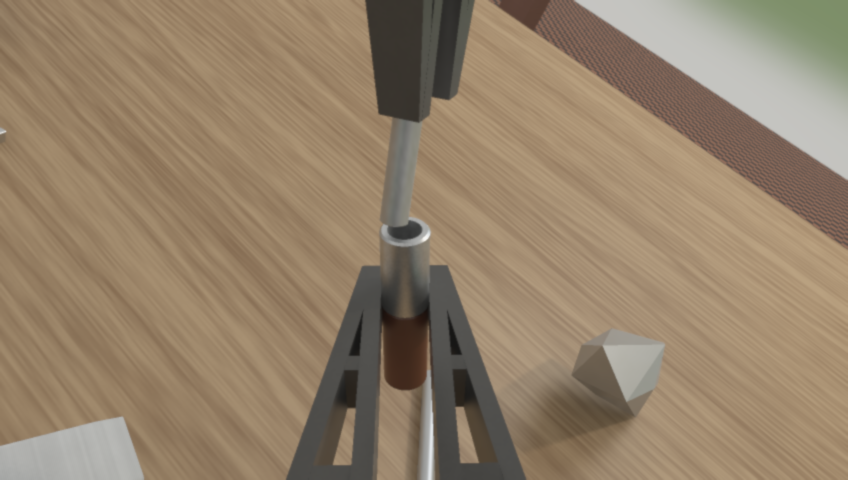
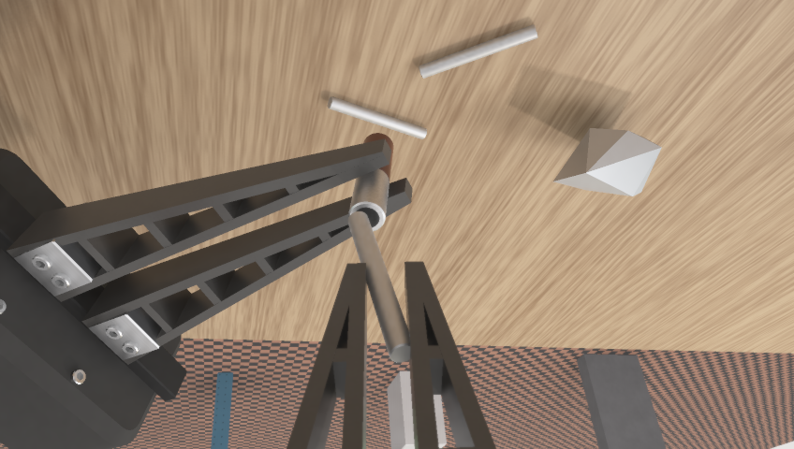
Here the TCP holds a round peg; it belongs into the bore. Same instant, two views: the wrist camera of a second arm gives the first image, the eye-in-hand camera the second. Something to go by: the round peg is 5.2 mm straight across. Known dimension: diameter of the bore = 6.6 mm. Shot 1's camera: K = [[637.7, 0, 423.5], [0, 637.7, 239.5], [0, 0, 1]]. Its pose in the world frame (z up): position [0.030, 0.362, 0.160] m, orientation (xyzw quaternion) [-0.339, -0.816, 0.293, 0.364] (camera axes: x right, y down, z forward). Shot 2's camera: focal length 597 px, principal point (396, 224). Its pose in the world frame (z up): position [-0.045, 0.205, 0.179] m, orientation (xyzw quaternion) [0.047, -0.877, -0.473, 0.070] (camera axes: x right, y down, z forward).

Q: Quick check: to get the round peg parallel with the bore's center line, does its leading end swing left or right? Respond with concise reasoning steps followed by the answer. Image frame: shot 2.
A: Leading end at (357, 219)
30 mm back along its center line: (384, 299)
If it were straight, that would be at (342, 301)
The difference has a component of 40.9 px right
At about 4.75 px/mm, that's 40.9 / 4.75 = 8.6 mm
Its rear end leans asin(8.6 / 30) = 17° that way, so its leading end points left
So: Right
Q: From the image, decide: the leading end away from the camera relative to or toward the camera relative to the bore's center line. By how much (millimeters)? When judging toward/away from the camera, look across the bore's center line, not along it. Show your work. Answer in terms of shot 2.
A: Shot 2: leading end at (357, 219), bore at (366, 218)
Shot 1: leading end at (393, 222), bore at (404, 229)
Let g be the gap along the axis, d the offset away from shot 2's camera, and s the offset to the right in shot 2
s ≈ -2.2 mm
In shot 2 it looks 0.7 mm out along the axis: 0.58 g + 0.82 d + 0.01 s = 0.7
In shot 1 it looks 1.3 mm out along the axis: 0.82 g - 0.33 d + 0.46 s = 1.3
Solving: g = 2.5 mm, d = -0.9 mm
So: 0.9 mm toward
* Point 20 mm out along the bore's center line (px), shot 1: (404, 129)
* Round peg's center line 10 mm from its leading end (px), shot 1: (400, 168)
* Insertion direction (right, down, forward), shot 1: [-0.01, 0.81, 0.58]
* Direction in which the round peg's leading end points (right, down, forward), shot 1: [-0.14, 0.93, 0.34]
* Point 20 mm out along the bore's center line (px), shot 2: (358, 268)
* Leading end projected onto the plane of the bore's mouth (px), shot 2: (358, 213)
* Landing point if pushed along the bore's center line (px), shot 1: (393, 233)
